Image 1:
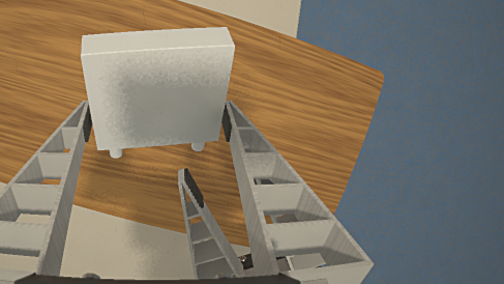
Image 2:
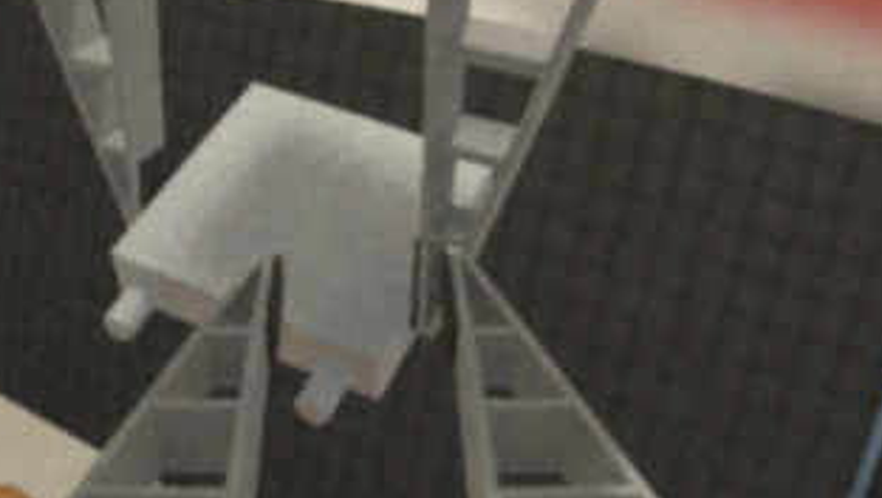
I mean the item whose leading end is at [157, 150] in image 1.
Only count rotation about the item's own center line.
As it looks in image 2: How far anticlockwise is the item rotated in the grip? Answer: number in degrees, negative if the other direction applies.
-6

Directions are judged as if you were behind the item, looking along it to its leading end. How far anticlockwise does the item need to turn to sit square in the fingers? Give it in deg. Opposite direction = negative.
-6

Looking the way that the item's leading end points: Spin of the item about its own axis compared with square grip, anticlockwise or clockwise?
anticlockwise

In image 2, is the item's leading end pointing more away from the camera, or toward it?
toward

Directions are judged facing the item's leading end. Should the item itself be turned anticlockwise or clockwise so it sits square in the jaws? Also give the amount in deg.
6° anticlockwise

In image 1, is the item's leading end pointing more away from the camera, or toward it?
away
